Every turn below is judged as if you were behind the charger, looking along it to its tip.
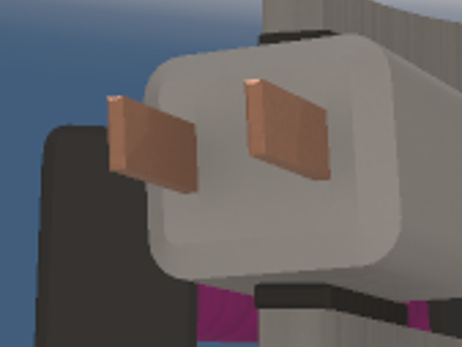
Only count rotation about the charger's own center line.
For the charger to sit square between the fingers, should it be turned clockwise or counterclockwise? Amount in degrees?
Counterclockwise, 4°

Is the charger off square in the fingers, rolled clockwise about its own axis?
Yes
